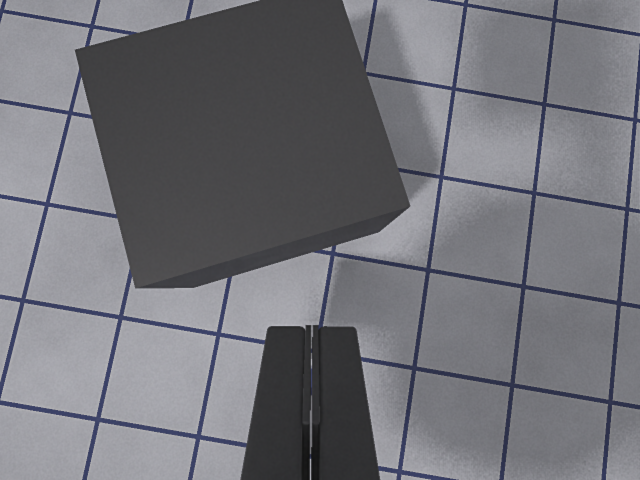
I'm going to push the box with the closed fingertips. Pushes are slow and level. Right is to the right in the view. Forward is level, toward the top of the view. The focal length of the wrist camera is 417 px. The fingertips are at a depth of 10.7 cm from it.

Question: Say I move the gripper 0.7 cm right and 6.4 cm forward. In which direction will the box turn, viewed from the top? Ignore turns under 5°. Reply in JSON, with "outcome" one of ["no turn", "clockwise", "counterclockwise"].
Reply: {"outcome": "counterclockwise"}

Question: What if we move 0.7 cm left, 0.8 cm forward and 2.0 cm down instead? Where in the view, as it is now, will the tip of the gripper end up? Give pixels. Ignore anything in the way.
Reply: (290, 320)

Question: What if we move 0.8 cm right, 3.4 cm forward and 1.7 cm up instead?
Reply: (346, 213)

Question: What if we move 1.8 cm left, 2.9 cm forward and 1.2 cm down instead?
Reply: (250, 248)

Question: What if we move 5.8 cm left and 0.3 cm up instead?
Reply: (77, 360)

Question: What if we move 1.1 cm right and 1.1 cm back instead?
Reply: (354, 402)
